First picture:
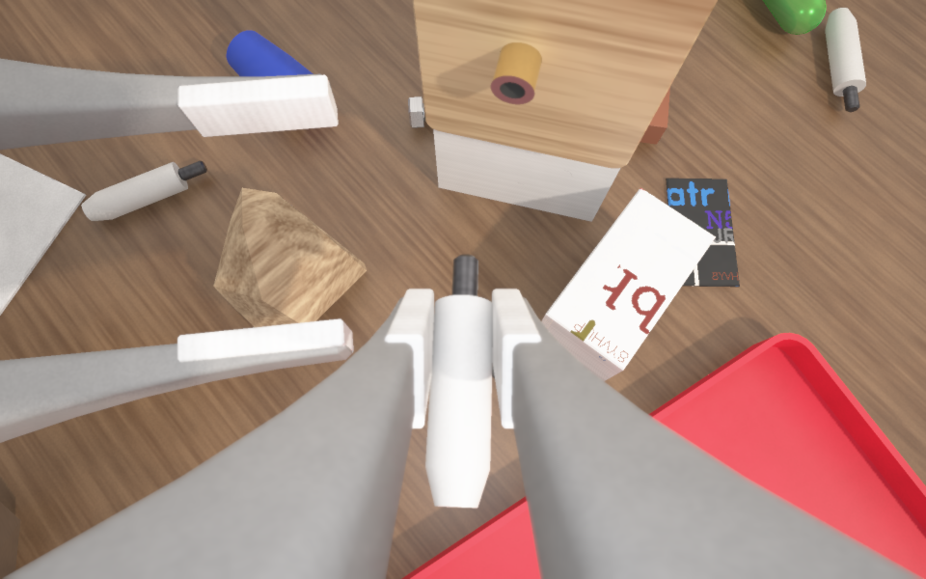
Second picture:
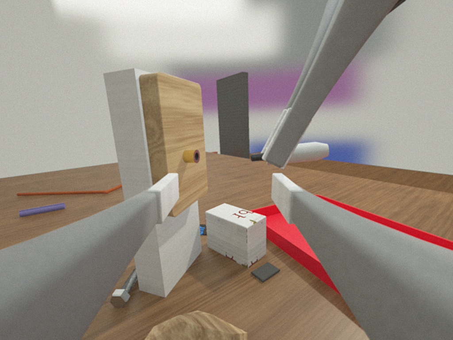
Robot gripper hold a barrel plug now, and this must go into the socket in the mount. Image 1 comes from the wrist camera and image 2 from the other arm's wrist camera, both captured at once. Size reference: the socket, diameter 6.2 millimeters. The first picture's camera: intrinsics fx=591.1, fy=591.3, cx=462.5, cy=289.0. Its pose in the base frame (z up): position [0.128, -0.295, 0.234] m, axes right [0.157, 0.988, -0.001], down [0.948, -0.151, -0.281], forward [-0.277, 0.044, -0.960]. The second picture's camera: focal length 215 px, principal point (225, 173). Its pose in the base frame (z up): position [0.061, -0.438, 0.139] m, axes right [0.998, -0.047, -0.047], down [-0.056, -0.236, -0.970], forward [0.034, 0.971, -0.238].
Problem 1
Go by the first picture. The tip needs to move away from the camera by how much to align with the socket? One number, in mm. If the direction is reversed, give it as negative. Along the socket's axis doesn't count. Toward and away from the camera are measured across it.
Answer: 0
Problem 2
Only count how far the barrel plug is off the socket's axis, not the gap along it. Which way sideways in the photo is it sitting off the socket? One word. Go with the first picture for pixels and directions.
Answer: left
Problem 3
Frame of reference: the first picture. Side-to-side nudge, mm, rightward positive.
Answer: 1 mm
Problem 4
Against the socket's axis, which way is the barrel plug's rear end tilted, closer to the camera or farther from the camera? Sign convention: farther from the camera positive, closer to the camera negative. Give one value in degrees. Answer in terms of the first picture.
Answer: -5.7
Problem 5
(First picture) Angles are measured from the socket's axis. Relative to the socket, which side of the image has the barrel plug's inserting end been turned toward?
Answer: Left
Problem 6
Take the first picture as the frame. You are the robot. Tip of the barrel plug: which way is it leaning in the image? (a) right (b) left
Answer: b
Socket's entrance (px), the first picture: (512, 90)
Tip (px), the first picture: (466, 257)
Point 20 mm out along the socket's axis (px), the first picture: (493, 164)
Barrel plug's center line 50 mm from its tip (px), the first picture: (456, 501)
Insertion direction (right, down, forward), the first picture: [0.24, -0.93, 0.27]
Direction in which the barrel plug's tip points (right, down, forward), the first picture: [0.04, -0.93, 0.36]
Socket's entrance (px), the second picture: (196, 156)
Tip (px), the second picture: (250, 157)
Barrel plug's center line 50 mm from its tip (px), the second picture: (325, 150)
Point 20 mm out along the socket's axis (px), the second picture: (220, 156)
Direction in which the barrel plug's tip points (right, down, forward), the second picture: [-0.98, 0.09, 0.18]
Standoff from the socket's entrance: 43 mm
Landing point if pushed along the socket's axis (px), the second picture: (196, 157)
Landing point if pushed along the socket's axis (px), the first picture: (508, 90)
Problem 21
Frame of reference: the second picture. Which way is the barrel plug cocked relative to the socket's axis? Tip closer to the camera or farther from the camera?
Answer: Closer
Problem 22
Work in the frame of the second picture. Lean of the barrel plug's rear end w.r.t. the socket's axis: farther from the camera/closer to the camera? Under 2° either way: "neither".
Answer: Farther
